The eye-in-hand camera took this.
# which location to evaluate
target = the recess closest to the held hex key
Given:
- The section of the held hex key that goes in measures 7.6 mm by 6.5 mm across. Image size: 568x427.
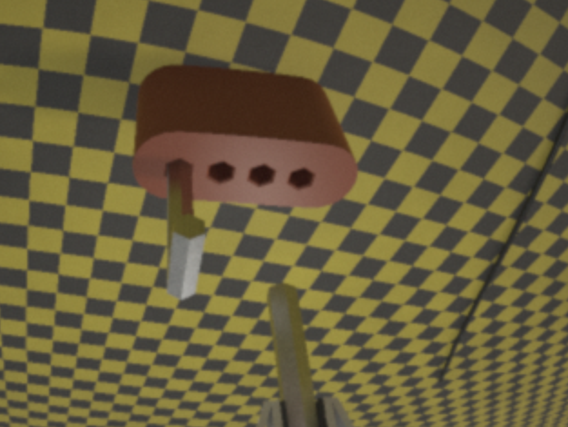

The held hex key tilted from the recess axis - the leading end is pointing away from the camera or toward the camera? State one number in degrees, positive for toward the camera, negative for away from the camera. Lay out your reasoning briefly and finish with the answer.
Leading end at (281, 289)
30 mm back along its center line: (299, 413)
If it were straight, that would be at (299, 408)
The difference has a component of 5.9 px away from the camera
At about 1.86 px/mm, that's 5.9 / 1.86 = 3.2 mm
Its tail end leans asin(3.2 / 30) = 6° that way, so its leading end points toward the camera
Final answer: 6
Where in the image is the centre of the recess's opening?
(261, 175)
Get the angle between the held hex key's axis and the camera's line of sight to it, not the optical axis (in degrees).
60
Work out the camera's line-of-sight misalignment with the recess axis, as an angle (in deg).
41
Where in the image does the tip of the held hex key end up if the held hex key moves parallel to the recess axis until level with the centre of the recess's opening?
(259, 175)
